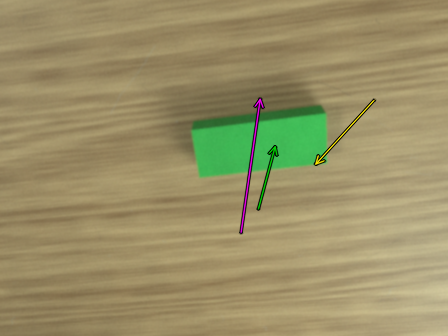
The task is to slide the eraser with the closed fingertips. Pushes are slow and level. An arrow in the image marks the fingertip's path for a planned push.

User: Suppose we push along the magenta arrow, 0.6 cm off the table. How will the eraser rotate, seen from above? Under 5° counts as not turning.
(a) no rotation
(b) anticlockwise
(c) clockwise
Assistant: c
